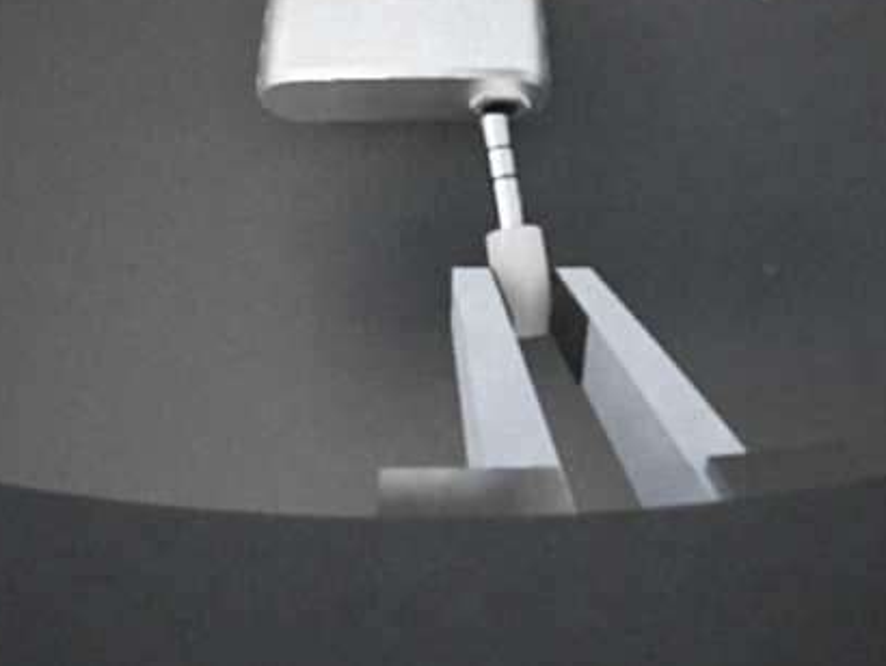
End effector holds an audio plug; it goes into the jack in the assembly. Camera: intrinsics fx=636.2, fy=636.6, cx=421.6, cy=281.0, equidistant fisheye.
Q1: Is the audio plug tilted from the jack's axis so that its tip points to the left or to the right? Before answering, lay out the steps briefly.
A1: Tip at (493, 116)
50 mm back along its center line: (526, 320)
If it were straight, that would be at (499, 322)
The difference has a component of 27.1 px to the right
At about 4.51 px/mm, that's 27.1 / 4.51 = 6.0 mm
Its rear end leans asin(6.0 / 50) = 7° that way, so its tip points to the left
Answer: left
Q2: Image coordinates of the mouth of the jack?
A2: (500, 109)
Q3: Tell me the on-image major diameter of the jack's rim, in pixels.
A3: 29
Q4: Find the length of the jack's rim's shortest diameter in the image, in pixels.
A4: 13
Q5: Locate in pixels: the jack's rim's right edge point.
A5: (514, 108)
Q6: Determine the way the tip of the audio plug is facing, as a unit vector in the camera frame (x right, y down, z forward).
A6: [-0.12, -0.97, 0.21]
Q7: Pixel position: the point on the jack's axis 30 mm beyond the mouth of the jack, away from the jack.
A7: (505, 226)
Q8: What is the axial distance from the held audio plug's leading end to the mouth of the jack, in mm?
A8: 2.1
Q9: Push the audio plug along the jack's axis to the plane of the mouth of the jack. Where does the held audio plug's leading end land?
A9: (492, 108)
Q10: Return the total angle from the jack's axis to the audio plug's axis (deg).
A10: 7
